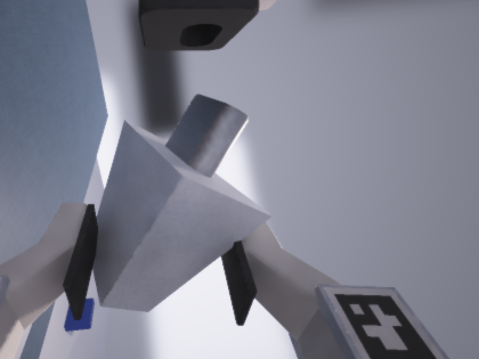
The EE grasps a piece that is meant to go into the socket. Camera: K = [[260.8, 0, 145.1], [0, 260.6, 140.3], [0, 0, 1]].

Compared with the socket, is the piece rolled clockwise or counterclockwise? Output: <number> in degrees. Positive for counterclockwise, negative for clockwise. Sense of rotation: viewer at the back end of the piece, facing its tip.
-26
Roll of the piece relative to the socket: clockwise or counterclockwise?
clockwise
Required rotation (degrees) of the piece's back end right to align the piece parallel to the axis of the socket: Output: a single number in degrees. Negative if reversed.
29
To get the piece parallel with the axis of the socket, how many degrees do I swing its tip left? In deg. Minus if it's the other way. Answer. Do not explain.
29
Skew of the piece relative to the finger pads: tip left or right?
right
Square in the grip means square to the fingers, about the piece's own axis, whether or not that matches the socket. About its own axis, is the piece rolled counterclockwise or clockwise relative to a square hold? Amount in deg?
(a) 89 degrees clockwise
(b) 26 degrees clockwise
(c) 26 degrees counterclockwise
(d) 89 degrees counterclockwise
b
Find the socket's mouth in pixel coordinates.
(198, 36)
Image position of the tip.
(220, 104)
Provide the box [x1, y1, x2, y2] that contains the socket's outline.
[178, 23, 222, 46]
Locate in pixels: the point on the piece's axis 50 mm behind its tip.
(142, 232)
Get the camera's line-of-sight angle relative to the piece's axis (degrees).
83 degrees
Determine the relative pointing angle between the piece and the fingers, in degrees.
69 degrees
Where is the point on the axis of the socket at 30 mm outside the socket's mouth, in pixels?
(196, 133)
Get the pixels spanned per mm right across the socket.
3.3
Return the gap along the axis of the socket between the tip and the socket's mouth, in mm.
20.8 mm
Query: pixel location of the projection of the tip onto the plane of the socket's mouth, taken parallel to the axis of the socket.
(223, 36)
